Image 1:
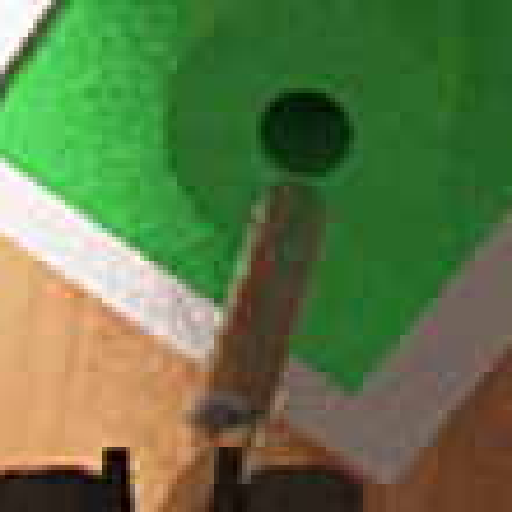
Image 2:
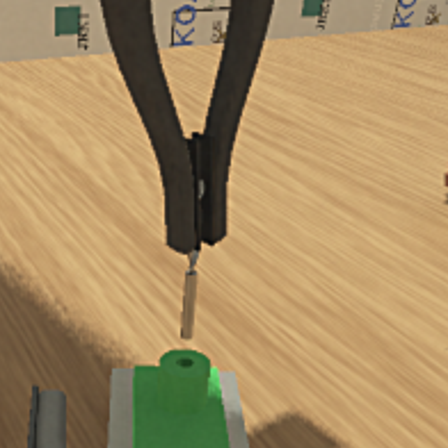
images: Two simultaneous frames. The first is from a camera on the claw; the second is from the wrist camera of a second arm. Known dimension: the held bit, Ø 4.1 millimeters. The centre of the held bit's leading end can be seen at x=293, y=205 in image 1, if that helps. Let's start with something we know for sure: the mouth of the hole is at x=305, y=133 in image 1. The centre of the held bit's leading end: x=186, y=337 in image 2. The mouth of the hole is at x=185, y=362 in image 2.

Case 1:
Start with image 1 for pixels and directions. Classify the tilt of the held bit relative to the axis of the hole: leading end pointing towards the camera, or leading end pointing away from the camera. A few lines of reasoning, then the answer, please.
If it were straight, the held bit would be seen about 26° from end-on
It's seen about 32° from end-on
Its back end leans 32 - 26 = 6° away from the camera, so its leading end points towards the camera
Answer: Towards

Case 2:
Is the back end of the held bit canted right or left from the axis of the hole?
Left

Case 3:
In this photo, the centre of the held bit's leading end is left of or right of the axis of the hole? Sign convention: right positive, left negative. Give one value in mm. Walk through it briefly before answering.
Leading end at x=293, y=205, hole at x=305, y=133
Gap along the axis ≈ 10.0 mm
Pushed straight in, it lands at x=310, y=136
Its miss has a component of 5.7 px right
Scale that way ≈ 16.42 px/mm
Offset = 5.7 / 16.42 = 0.3 mm
Answer: 0.3
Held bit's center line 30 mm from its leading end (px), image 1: x=203, y=503
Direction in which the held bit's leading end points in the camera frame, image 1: [0.11, -0.58, 0.81]
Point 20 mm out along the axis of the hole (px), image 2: x=190, y=311
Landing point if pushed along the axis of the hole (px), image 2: x=184, y=362
